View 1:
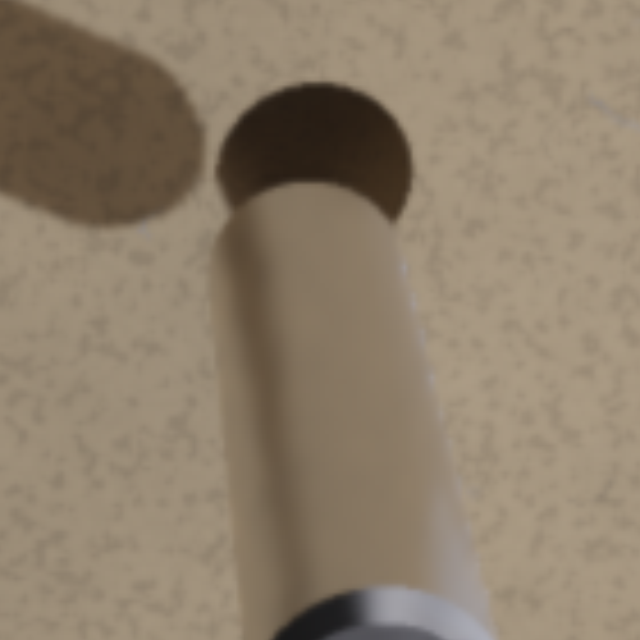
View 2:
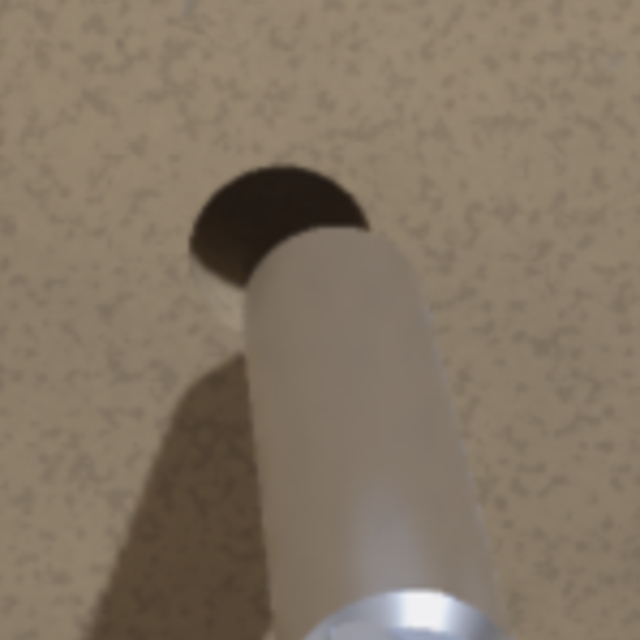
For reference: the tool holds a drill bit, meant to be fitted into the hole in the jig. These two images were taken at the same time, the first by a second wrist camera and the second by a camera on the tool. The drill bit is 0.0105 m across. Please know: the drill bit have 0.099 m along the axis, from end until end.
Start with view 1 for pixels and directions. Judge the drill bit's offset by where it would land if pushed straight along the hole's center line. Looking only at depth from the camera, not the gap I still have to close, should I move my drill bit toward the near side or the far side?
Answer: Toward the near side.

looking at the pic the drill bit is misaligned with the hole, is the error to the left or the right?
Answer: to the left
